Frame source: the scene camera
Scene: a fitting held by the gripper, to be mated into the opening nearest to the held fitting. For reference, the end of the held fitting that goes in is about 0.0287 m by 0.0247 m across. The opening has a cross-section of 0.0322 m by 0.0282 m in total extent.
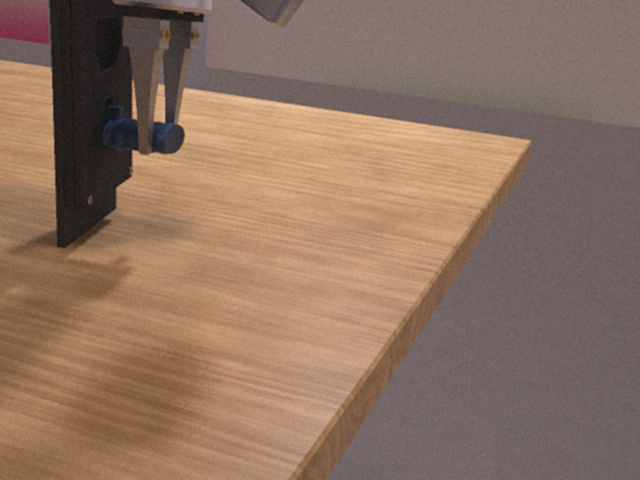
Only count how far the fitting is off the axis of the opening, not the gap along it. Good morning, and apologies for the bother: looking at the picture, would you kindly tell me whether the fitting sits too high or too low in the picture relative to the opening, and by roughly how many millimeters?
Too low, by 3.4 mm
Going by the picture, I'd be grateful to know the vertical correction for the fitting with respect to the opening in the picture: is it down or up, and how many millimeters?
Up, 3.4 mm
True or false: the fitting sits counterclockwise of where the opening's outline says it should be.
False.
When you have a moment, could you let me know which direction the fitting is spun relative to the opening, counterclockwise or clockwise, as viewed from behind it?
Clockwise
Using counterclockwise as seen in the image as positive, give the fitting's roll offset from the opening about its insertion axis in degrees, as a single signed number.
-6
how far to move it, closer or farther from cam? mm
farther, 10.0 mm
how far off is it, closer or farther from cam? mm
closer, 10.0 mm
